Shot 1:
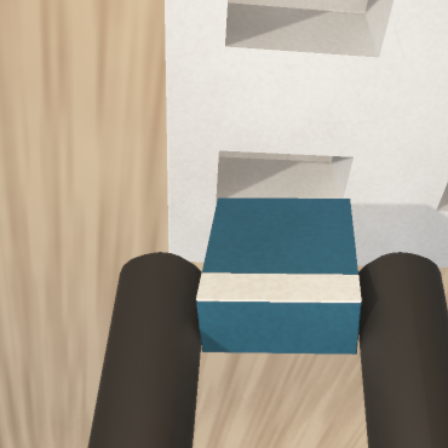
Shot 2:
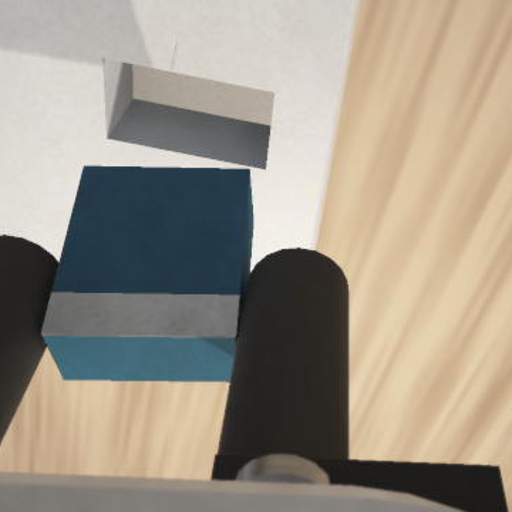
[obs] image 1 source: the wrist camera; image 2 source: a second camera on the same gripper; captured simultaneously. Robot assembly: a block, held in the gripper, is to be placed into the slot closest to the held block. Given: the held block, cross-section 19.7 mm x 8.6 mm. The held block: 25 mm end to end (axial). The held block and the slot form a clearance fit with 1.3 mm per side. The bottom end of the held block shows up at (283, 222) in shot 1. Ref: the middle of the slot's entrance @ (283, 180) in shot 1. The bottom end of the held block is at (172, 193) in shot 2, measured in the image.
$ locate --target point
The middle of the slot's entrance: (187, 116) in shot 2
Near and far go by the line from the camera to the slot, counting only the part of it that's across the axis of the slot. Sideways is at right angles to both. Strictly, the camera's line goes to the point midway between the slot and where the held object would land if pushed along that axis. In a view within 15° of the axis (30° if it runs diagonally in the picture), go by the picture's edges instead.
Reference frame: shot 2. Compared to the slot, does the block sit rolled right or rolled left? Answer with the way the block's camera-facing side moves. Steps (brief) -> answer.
Across its leading end, its midline runs from (92, 191) to (252, 194)
Matched to the slot, that would run from (90, 184) to (252, 201)
So it's rolled about 7° left
Final answer: left
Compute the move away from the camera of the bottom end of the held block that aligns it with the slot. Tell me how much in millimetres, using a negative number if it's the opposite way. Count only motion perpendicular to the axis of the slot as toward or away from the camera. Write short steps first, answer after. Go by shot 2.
Shot 2: leading end at (172, 193), slot at (187, 116)
Shot 1: leading end at (283, 222), slot at (283, 180)
Let g be the gap along the axis, d the offset away from shot 2's camera, and s the offset to the right in shot 2
s ≈ 2.5 mm
In shot 2 it looks 8.9 mm out along the axis: 0.49 g + 0.87 d - 0.02 s = 8.9
In shot 1 it looks 6.2 mm out along the axis: 0.65 g - 0.63 d - 0.43 s = 6.2
Solving: g = 13.7 mm, d = 2.6 mm
Final answer: -2.6
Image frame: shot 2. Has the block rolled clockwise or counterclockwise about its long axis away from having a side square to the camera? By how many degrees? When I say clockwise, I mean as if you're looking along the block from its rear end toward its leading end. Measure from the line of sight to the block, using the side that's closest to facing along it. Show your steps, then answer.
Across its leading end, its midline runs from (92, 191) to (252, 194)
Square to the camera, that would run from (90, 176) to (250, 209)
So it's rolled about 15° counterclockwise
Final answer: 15° counterclockwise
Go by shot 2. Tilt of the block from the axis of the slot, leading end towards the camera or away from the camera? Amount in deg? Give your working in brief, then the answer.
If it were straight, the block would be seen about 35° from end-on
It's seen about 44° from end-on
Its rear end leans 44 - 35 = 9° away from the camera, so its leading end points towards the camera
Final answer: 9° towards
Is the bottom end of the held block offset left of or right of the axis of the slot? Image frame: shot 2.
right
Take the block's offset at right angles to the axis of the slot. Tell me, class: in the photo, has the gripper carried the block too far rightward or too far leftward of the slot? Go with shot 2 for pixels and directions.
It has carried it too far rightward.
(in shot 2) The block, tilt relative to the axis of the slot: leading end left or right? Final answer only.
left
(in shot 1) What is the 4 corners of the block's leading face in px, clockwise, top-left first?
(217, 197), (350, 198), (346, 246), (221, 245)
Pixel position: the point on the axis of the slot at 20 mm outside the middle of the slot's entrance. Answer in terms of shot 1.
(294, 267)
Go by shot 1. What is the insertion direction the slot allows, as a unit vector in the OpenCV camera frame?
[-0.08, -0.78, 0.62]
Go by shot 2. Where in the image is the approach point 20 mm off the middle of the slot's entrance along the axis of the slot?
(146, 194)
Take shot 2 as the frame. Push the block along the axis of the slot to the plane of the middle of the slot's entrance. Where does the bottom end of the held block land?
(197, 140)
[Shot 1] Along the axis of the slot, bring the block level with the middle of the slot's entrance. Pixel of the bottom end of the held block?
(277, 164)
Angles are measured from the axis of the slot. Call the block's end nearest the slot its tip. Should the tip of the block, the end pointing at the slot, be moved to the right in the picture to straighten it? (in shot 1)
No
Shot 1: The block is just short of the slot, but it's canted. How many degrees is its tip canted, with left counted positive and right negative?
-5°
